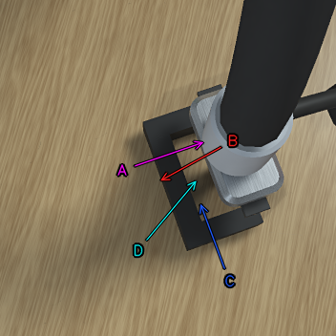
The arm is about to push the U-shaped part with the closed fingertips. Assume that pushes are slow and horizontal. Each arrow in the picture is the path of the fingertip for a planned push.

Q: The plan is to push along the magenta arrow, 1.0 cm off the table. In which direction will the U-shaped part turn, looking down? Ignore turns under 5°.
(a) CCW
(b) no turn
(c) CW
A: c
